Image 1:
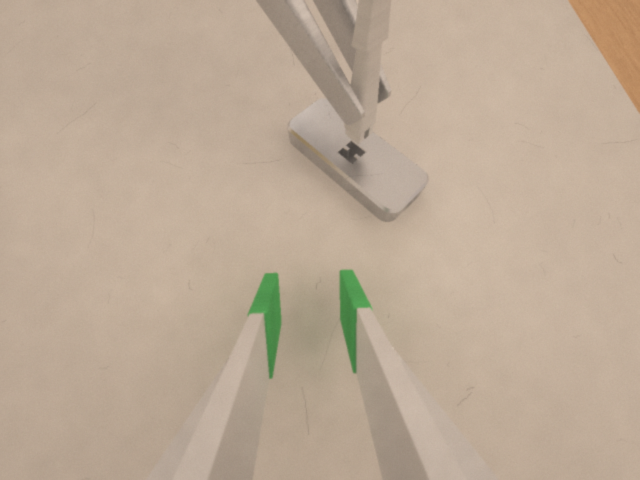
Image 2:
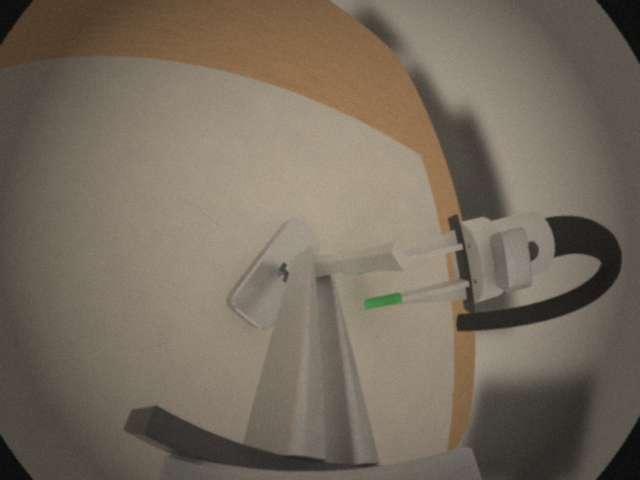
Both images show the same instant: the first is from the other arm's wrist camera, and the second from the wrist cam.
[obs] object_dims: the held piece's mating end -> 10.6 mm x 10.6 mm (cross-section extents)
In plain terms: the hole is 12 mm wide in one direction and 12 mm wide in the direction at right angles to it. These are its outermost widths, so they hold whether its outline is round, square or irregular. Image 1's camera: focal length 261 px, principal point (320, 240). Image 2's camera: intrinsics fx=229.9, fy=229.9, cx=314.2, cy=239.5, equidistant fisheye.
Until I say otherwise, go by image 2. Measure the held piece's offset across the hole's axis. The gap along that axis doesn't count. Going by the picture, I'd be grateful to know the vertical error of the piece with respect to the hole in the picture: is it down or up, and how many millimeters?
Up, 2.6 mm

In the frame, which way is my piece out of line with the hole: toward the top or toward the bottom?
top

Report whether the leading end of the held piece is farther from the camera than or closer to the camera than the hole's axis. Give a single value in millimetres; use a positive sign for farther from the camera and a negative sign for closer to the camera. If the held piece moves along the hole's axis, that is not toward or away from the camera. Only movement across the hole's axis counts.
-1.1

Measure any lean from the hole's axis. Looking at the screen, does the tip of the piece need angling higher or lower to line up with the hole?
Lower

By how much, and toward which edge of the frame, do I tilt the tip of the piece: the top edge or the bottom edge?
2° toward the bottom edge

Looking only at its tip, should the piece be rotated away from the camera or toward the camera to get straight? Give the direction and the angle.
Toward the camera, 2°

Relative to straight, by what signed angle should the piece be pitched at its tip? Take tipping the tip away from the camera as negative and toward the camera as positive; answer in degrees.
+2°

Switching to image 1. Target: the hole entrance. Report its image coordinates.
(351, 151)

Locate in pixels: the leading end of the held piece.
(358, 136)

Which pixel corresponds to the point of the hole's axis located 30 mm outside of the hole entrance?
(358, 111)

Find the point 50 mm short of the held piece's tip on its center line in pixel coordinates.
(370, 40)

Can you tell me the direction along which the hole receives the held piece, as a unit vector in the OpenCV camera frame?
[0.01, 0.35, 0.94]

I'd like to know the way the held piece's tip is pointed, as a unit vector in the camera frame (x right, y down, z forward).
[0.04, 0.38, 0.92]

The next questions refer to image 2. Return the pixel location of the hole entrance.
(285, 272)

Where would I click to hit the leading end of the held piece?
(292, 268)

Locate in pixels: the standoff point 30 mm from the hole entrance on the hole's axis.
(310, 269)

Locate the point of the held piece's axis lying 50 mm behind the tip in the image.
(341, 263)

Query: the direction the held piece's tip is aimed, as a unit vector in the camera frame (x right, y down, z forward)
[-0.62, 0.15, 0.77]

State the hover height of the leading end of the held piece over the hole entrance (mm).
11.0 mm

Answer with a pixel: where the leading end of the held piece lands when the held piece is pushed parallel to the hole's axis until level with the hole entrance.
(283, 269)

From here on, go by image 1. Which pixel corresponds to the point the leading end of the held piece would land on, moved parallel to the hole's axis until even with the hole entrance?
(355, 150)

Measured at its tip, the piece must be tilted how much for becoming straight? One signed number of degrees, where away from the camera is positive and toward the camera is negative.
+2°

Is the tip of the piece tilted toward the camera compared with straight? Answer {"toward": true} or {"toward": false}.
{"toward": true}
